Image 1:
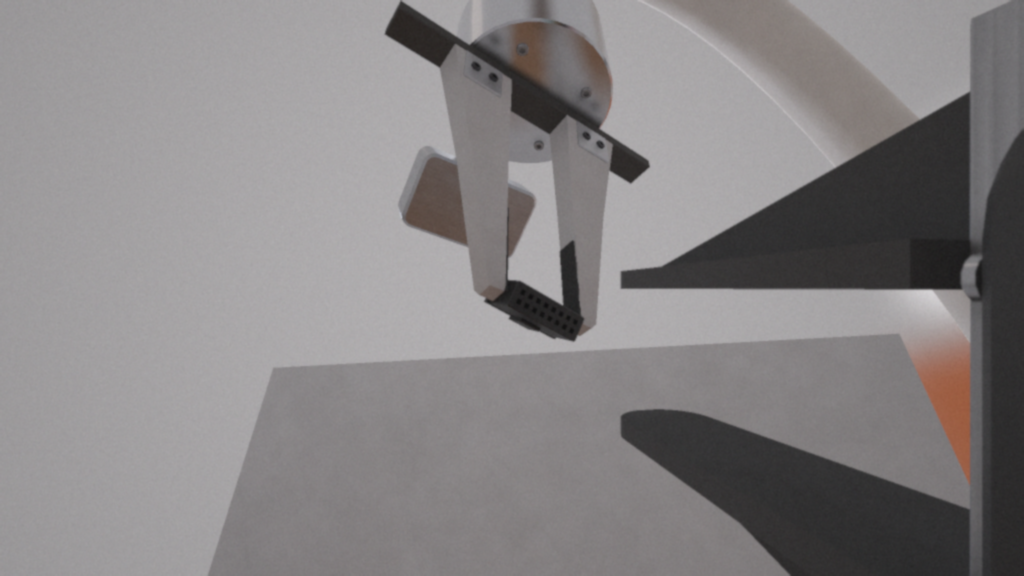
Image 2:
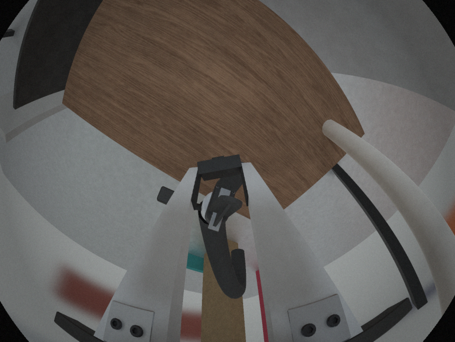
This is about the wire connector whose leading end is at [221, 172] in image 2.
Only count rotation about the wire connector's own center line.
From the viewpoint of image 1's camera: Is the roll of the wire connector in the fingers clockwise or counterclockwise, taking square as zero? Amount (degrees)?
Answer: clockwise, 6 degrees

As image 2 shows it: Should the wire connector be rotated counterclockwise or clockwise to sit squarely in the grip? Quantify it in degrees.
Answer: clockwise, 6 degrees
